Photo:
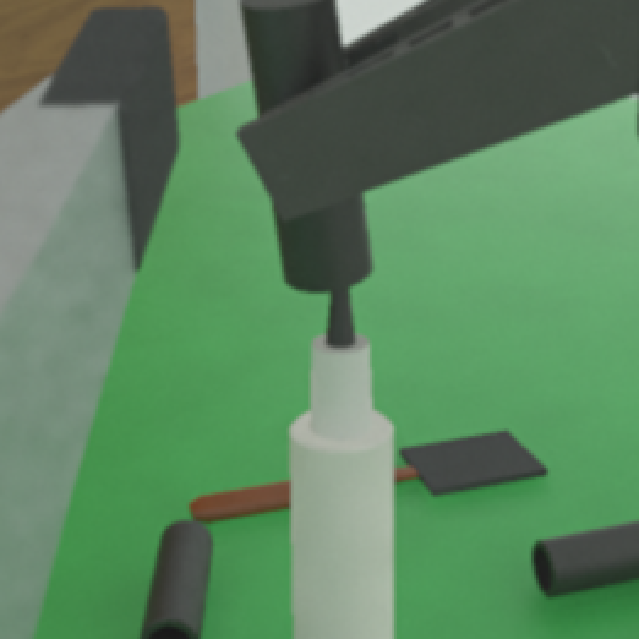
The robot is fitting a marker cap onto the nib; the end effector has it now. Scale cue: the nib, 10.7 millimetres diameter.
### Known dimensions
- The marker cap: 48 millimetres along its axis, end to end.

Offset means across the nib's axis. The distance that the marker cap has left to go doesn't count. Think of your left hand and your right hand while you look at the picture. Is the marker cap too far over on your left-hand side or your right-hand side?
It's too far over on the left-hand side.
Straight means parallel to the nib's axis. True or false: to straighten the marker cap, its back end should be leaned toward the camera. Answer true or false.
false
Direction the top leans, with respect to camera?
Toward the camera.
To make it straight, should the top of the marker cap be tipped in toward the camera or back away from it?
It should be tipped 6 degrees back away from the camera.
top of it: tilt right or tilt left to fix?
right
